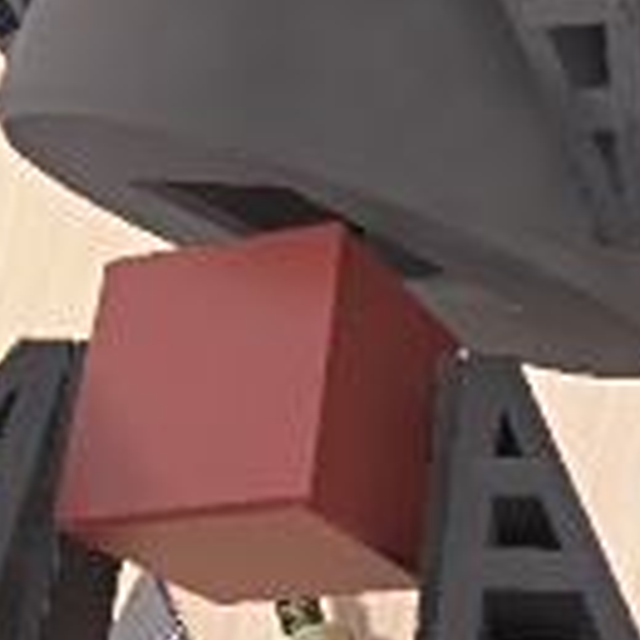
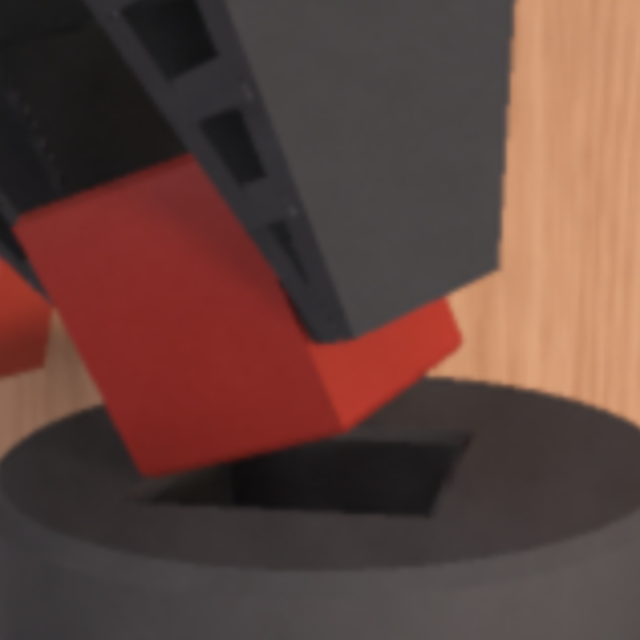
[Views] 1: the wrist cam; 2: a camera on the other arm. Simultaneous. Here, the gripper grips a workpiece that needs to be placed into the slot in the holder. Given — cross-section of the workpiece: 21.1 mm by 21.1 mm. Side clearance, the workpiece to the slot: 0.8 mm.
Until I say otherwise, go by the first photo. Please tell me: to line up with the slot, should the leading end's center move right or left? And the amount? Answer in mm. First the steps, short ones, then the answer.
Leading end at (293, 296), slot at (320, 244)
Gap along the axis ≈ 5.0 mm
Pushed straight in, it lands at (313, 241)
Its miss has a component of 7.6 px left
Scale that way ≈ 12.28 px/mm
Offset = 7.6 / 12.28 = 0.6 mm
Answer: right, 0.6 mm
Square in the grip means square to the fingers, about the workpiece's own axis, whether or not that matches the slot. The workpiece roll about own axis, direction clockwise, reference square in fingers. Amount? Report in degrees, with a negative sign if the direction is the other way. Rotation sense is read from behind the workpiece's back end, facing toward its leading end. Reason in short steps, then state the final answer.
Across its leading end, its midline runs from (191, 312) to (400, 280)
Square in the fingers, that would run from (173, 291) to (412, 301)
So it's rolled about 21° counterclockwise
Answer: -21
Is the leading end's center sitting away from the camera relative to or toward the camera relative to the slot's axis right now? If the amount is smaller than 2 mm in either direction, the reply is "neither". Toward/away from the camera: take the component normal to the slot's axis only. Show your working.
The first photo: leading end at (293, 296), slot at (320, 244)
The second photo: leading end at (313, 411), slot at (316, 462)
Let g be the gap along the axis, d the offset away from the first photo's camera, and s the offset to the right in the first photo
s ≈ -0.6 mm
In the first photo it looks 4.8 mm out along the axis: 0.98 g + 0.18 d = 4.8
In the second photo it looks -0.1 mm across the axis (right is positive): 0.95 d - 0.31 s = -0.1
Solving: g = 5.0 mm, d = -0.3 mm
Answer: neither
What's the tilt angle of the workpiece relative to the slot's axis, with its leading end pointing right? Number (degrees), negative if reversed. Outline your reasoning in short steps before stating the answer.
Leading end at (293, 296)
20 mm back along its center line: (261, 526)
If it were straight, that would be at (207, 528)
The difference has a component of 49.2 px right
At about 13.03 px/mm, that's 49.2 / 13.03 = 3.8 mm
Its back end leans asin(3.8 / 20) = 11° that way, so its leading end points left
Answer: -11
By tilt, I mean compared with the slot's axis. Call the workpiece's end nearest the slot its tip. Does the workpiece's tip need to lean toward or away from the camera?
It needs to lean toward the camera.
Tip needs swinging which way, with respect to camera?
Toward the camera.
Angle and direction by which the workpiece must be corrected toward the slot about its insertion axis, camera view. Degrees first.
20° counterclockwise
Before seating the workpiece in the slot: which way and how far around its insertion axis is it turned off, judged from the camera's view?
clockwise 20°
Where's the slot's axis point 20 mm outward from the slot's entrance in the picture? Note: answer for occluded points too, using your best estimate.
(236, 471)
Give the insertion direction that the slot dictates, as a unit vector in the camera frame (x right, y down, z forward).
[0.30, -0.94, 0.18]
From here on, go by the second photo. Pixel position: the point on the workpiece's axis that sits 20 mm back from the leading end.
(212, 190)
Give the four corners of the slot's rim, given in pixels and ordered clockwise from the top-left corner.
(137, 498), (227, 421), (461, 434), (422, 512)
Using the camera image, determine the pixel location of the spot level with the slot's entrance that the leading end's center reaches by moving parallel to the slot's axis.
(315, 465)
